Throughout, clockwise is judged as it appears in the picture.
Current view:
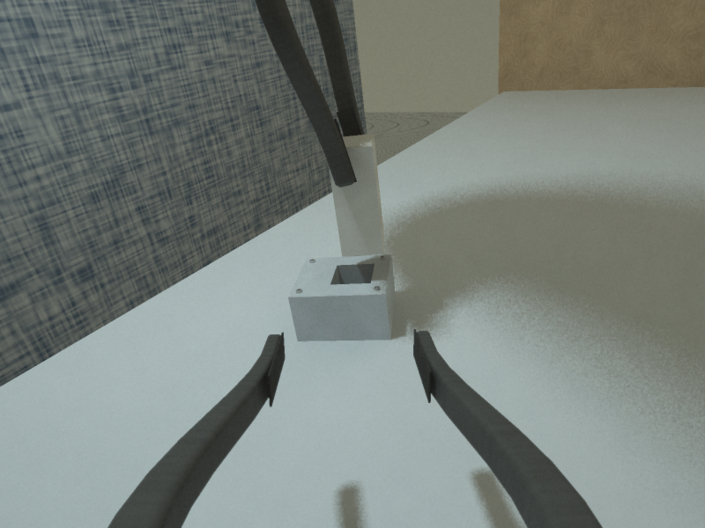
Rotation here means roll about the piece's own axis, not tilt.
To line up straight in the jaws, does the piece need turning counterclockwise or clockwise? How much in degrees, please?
Clockwise, 13.8°
